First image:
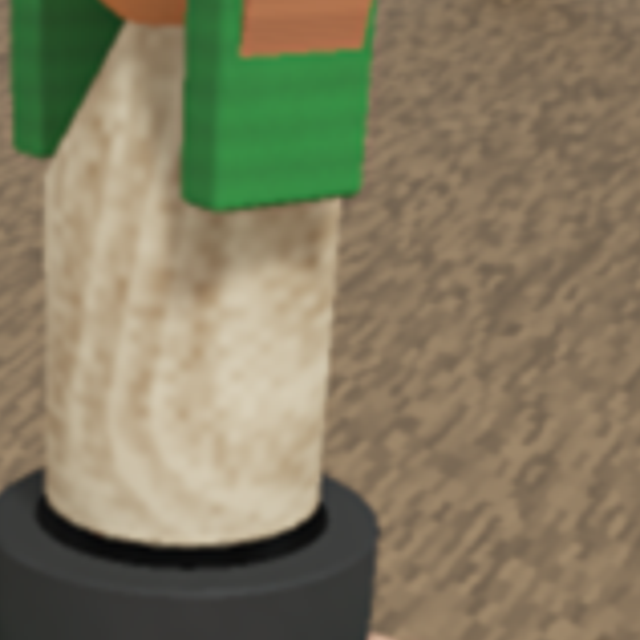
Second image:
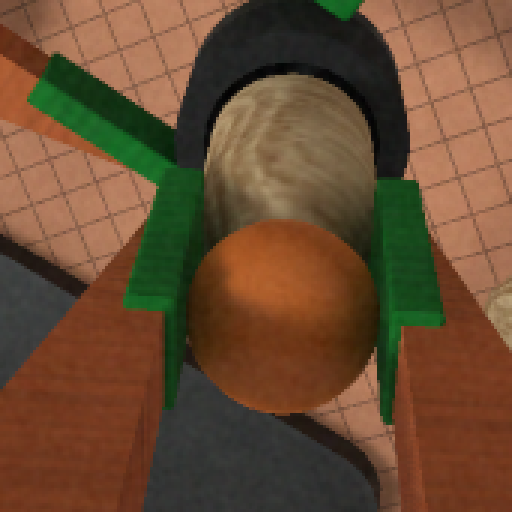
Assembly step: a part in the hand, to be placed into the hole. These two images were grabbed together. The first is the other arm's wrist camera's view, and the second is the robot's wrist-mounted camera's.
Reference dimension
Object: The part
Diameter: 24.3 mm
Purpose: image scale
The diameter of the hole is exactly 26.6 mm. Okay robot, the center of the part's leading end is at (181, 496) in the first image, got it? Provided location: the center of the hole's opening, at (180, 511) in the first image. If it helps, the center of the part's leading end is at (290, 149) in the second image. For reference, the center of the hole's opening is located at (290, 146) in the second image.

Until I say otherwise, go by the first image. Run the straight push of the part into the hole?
Yes. It's lined up and straight, so push it straight in.
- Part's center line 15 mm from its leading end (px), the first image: (187, 332)
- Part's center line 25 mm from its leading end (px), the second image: (287, 222)
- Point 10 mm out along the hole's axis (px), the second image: (289, 172)
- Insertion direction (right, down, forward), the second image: [0.09, -0.42, 0.90]
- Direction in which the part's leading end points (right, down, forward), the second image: [0.09, -0.42, 0.90]
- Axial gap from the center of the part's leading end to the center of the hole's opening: 1 mm
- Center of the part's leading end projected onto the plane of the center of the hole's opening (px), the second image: (290, 146)
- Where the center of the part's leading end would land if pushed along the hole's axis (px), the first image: (180, 511)
